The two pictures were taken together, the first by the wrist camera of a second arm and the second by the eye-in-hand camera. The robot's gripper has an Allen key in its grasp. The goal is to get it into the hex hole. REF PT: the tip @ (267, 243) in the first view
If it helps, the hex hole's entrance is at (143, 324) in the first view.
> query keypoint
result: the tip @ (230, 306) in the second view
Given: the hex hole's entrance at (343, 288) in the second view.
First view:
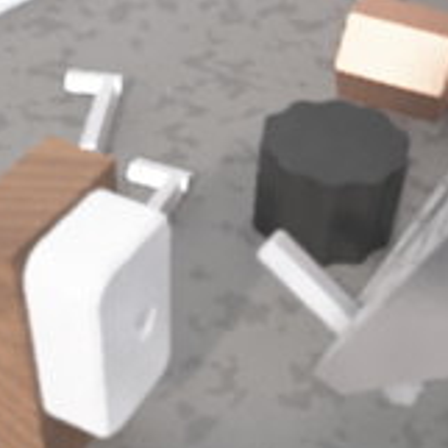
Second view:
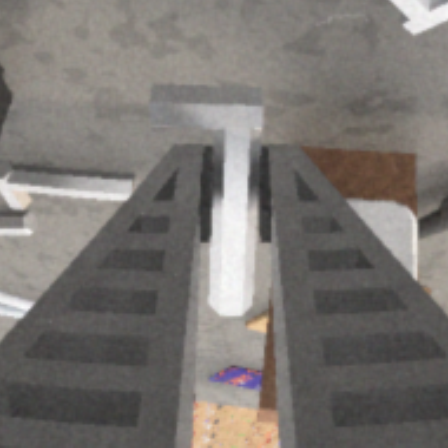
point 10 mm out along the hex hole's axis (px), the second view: (350, 266)

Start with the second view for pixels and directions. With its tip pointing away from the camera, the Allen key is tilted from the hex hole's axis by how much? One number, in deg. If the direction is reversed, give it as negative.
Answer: -33.1

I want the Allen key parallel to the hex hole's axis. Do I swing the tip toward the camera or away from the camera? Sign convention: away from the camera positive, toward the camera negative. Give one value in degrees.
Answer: +33.1
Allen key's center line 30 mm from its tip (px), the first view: (395, 368)
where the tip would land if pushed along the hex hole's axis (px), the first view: (198, 217)
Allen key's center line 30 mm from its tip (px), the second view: (237, 126)

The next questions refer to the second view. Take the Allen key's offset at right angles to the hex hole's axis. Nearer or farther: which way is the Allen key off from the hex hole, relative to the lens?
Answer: Nearer

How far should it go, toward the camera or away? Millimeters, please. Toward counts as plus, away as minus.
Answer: -11.2 mm
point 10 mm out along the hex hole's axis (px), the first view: (198, 348)

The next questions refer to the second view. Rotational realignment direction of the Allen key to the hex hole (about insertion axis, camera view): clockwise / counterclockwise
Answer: clockwise
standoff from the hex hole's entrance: 12.6 mm
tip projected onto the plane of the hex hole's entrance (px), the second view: (230, 331)
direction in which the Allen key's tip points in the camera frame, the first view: [-0.72, -0.64, -0.25]

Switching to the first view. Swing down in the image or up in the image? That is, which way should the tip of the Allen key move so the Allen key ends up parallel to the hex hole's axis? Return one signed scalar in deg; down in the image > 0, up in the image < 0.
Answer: +21.5

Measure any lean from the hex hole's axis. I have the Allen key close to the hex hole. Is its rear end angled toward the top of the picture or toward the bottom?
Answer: Bottom
